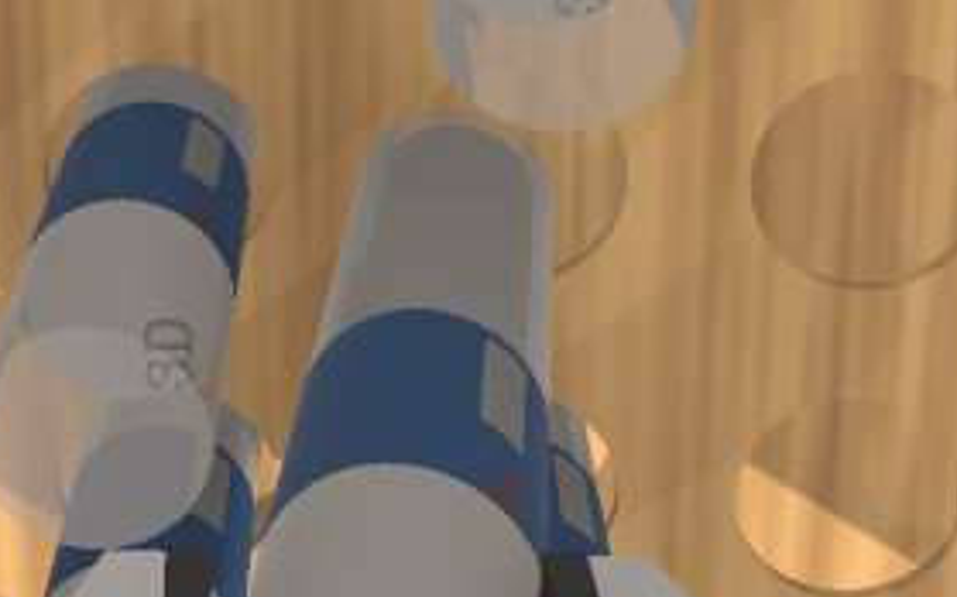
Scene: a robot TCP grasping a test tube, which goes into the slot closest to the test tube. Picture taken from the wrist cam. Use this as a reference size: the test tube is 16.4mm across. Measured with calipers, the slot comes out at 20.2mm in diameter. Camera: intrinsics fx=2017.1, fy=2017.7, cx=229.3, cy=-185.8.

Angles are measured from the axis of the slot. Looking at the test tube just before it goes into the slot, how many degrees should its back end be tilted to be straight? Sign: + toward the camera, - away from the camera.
-3°
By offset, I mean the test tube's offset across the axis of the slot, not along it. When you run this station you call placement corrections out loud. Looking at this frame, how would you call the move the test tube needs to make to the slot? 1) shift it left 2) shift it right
2
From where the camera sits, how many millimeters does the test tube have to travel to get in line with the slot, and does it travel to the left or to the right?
5 mm, to the right
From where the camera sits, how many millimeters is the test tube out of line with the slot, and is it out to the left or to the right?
5 mm, to the left
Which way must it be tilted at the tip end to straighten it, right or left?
left
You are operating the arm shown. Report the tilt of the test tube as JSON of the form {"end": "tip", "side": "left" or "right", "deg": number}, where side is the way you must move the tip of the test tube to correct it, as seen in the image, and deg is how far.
{"end": "tip", "side": "left", "deg": 5}
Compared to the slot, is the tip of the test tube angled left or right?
Right.
